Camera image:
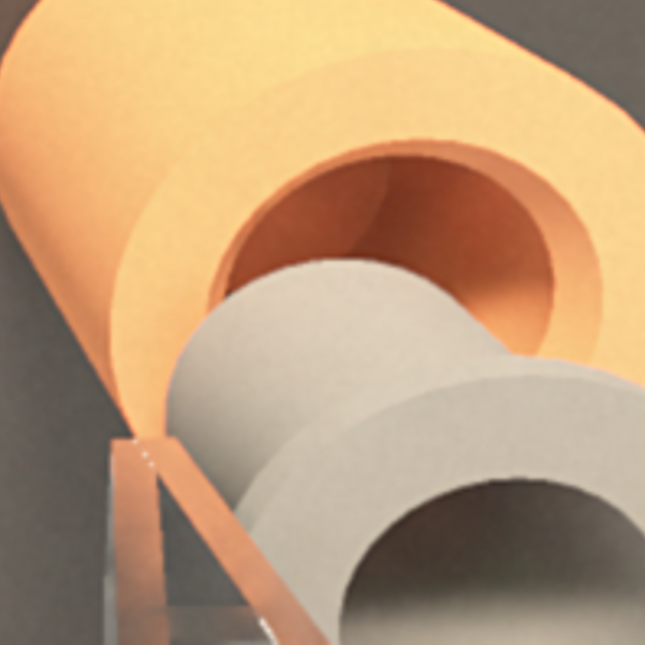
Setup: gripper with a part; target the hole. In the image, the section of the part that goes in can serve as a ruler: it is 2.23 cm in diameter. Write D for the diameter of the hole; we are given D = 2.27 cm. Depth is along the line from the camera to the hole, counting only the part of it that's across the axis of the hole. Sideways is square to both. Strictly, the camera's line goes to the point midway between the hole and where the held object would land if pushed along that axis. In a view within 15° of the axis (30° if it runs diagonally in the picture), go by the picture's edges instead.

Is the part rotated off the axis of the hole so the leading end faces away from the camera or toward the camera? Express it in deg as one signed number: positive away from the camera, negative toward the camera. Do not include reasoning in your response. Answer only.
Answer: 0
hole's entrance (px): [402, 318]
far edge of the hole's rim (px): [501, 427]
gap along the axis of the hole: 2 mm

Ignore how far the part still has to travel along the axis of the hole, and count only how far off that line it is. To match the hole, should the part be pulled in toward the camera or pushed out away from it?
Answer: Pulled in

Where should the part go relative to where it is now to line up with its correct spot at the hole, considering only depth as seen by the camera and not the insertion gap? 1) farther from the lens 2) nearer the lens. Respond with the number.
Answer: 2
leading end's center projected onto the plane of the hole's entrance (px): [317, 393]
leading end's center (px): [328, 407]
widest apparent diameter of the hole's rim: 342 px
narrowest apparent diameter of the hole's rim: 290 px
